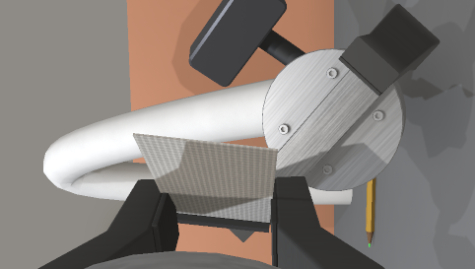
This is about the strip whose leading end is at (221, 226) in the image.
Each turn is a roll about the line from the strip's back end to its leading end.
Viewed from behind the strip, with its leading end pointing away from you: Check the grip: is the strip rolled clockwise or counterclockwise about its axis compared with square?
Clockwise
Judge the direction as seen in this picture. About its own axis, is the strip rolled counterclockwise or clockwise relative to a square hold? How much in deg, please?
Clockwise, 7°
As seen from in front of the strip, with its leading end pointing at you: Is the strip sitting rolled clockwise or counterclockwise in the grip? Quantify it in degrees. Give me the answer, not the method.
Counterclockwise, 7°
